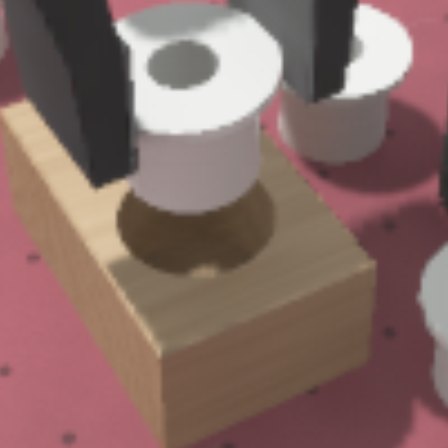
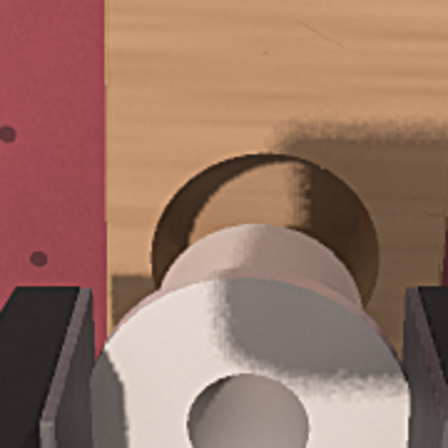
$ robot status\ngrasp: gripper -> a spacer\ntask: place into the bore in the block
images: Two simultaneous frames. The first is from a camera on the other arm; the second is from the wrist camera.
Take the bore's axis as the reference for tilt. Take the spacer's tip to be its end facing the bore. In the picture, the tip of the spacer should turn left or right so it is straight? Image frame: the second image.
left
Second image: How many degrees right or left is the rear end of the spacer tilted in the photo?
3° left.
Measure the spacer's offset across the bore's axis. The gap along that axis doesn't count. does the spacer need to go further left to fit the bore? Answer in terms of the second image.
no
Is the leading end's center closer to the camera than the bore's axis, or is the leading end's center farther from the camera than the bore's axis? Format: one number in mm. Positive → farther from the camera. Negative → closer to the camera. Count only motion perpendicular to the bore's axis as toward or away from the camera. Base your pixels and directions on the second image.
+0.6
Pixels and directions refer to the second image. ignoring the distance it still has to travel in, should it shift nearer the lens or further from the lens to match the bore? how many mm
nearer the lens, 0.6 mm
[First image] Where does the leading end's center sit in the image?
(192, 162)
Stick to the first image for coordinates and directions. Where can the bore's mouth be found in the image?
(196, 216)
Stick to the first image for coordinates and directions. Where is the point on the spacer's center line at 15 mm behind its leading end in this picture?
(185, 92)
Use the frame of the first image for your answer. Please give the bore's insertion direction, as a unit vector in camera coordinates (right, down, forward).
[-0.02, 0.74, 0.68]
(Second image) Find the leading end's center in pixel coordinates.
(259, 319)
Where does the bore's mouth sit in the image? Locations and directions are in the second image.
(265, 261)
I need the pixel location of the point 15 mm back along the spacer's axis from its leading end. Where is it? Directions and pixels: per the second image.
(251, 394)
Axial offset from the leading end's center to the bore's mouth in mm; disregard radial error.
13.3 mm
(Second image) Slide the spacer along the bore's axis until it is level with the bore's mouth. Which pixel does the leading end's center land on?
(258, 266)
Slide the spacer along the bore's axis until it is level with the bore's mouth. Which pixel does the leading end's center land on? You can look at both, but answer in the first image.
(194, 221)
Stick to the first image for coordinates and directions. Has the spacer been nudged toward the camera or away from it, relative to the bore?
Toward it
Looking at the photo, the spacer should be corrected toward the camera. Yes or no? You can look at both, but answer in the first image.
No
